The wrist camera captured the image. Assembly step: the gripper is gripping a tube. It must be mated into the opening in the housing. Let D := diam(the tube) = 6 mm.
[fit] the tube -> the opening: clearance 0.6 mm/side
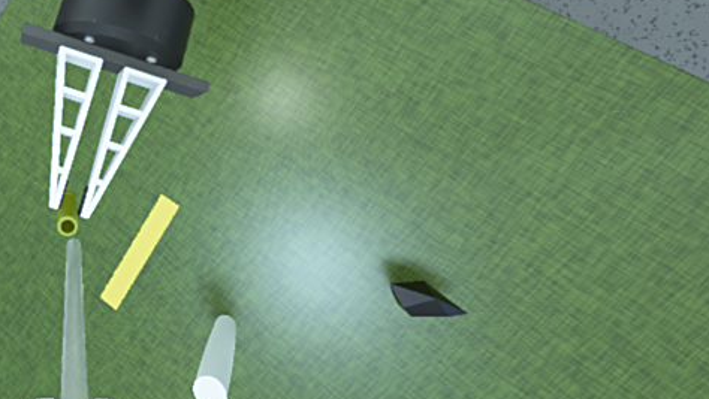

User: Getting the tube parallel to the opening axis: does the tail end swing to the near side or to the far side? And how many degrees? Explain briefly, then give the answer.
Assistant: Tip at [73, 245]
50 mm back along its center line: [74, 298]
If it were straight, that would be at [75, 317]
The difference has a component of 18.4 px to the near side
At about 2.91 px/mm, that's 18.4 / 2.91 = 6.3 mm
Its tail end leans asin(6.3 / 50) = 7° that way, so its tip points to the far side
=> 7° to the far side
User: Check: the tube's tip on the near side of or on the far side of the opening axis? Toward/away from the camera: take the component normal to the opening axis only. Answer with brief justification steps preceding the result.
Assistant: Tip at [73, 245], opening at [67, 226]
Gap along the axis ≈ 28.7 mm
Pushed straight in, it lands at [73, 218]
Its miss has a component of 8.5 px to the near side
Scale that way ≈ 1.97 px/mm
Offset = 8.5 / 1.97 = 4.3 mm
=> near side
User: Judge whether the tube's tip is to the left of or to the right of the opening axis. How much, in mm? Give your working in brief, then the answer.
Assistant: Tip at [73, 245], opening at [67, 226]
Gap along the axis ≈ 28.7 mm
Pushed straight in, it lands at [73, 218]
Its miss has a component of 5.8 px right
Scale that way ≈ 2.06 px/mm
Offset = 5.8 / 2.06 = 2.8 mm
=> 2.8 mm right
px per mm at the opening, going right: 2.1
